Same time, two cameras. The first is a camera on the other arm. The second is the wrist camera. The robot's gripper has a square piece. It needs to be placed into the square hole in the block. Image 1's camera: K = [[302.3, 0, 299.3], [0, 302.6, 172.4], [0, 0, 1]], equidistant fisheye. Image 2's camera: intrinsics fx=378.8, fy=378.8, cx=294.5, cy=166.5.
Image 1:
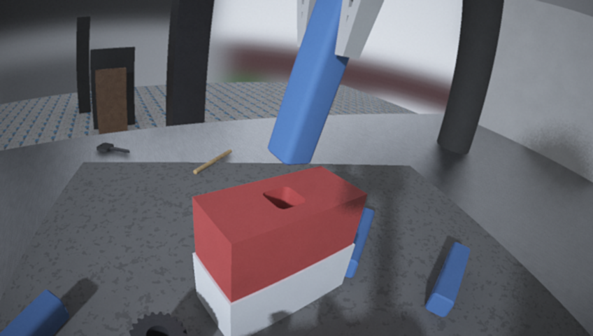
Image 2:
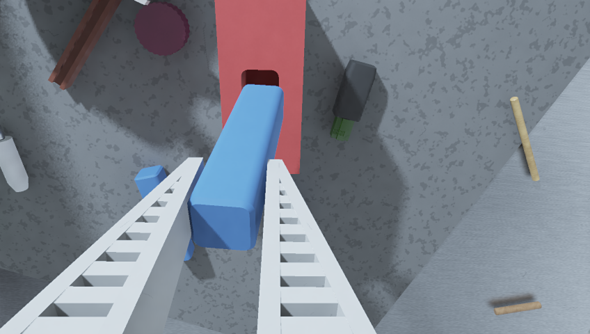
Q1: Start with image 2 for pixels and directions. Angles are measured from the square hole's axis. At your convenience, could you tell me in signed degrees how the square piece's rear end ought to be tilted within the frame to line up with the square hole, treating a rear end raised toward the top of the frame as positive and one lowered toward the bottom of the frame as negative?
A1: +7.4°
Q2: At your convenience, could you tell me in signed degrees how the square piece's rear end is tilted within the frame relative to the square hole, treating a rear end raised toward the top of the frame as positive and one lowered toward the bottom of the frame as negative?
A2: -7.4°
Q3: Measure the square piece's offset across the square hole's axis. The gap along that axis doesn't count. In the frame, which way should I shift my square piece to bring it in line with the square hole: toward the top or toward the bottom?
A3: top
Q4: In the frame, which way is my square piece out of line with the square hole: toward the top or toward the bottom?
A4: bottom
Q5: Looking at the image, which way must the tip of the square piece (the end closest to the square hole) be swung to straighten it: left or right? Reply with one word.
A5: left
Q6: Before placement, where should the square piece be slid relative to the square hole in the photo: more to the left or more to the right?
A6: It should be slid more to the left.
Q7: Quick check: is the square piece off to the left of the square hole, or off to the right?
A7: It's off to the right.
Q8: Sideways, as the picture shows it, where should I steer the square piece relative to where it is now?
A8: Further left
